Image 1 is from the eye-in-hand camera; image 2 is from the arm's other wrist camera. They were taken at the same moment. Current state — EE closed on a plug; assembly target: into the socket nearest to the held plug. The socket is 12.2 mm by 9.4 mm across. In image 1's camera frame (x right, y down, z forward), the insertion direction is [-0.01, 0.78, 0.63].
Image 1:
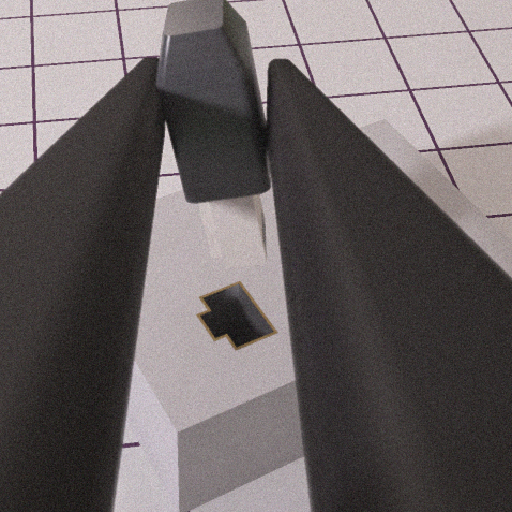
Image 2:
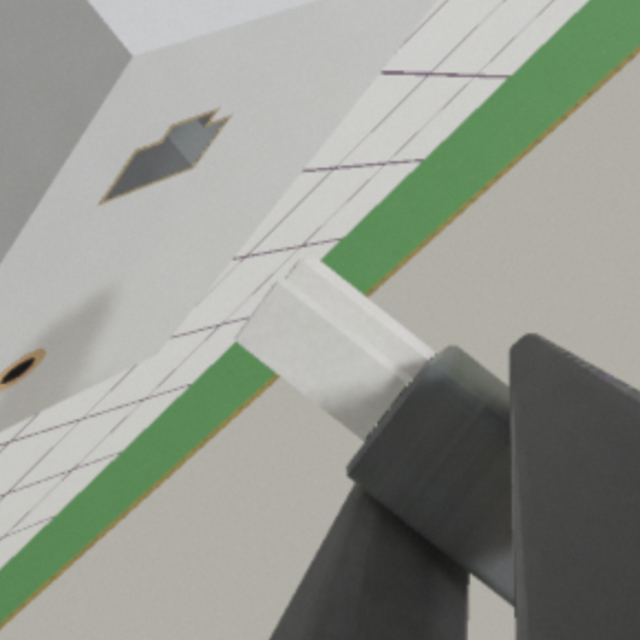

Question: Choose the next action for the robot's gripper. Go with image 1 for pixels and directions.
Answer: Swing the plug's rear end 12° right and 6° toward the camera, pivoting on its tip. Roll it 28° counterclockwise, as seen from its rear end. Move the plug 1.0 mm left. Then slide it straight in.
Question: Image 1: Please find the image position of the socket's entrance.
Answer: (237, 314)
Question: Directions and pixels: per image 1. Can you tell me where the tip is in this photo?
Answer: (246, 244)
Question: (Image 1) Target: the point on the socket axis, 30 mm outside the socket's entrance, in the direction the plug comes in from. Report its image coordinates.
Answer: (241, 183)
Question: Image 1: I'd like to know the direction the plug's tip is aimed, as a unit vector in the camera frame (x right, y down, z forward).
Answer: [0.19, 0.83, 0.52]
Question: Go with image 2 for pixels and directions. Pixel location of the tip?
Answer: (270, 303)
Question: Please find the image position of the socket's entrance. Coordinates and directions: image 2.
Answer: (165, 159)
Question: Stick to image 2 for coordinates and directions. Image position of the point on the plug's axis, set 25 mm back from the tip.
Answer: (483, 471)
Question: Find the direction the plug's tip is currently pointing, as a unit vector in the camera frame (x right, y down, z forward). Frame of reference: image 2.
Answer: [-0.78, -0.62, -0.03]
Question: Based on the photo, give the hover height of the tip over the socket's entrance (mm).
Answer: 16.4 mm
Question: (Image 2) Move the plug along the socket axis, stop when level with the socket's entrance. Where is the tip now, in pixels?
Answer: (159, 166)
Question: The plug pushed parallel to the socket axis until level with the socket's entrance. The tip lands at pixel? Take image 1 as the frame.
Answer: (243, 313)
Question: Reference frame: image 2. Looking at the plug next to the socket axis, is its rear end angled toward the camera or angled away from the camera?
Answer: Away
